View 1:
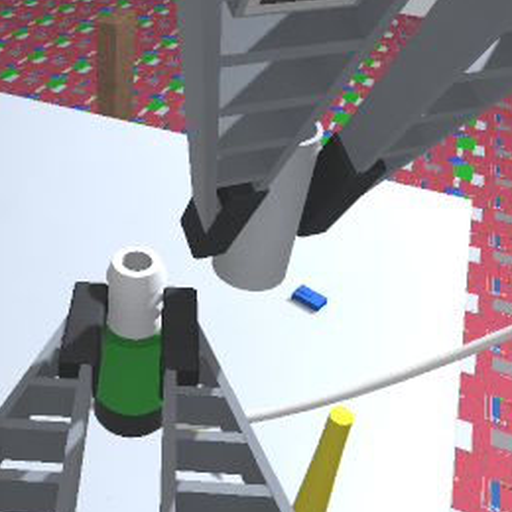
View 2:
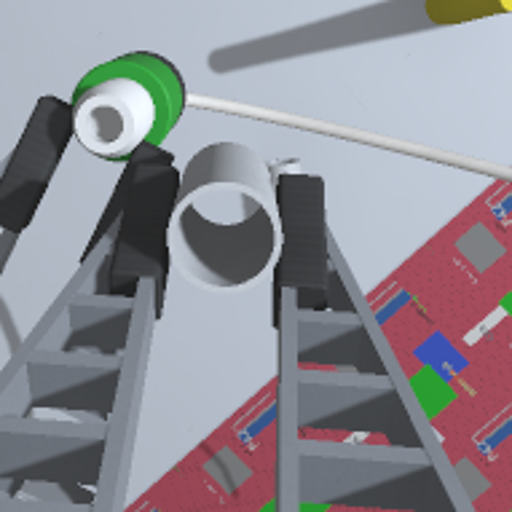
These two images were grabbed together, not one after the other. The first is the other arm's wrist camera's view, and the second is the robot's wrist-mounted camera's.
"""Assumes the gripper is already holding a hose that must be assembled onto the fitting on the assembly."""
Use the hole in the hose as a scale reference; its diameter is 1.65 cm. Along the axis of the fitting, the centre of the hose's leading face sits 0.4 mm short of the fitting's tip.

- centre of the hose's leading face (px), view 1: [248, 267]
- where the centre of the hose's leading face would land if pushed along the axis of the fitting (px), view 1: [248, 268]
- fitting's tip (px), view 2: [104, 124]
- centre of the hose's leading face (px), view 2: [226, 186]
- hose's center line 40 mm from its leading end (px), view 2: [224, 237]
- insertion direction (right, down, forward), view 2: [0.05, -0.12, 0.99]

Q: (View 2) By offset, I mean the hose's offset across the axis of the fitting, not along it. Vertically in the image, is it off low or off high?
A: Low

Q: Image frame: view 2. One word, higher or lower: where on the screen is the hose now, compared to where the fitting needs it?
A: lower
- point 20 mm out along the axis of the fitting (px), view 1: [139, 197]
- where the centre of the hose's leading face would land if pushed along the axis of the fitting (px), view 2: [226, 186]
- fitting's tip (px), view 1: [136, 261]

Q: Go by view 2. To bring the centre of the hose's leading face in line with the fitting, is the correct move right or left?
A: left

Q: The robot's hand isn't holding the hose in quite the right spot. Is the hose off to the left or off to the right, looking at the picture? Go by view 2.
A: It's off to the right.
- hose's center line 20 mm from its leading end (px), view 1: [262, 203]
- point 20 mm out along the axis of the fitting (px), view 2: [86, 138]
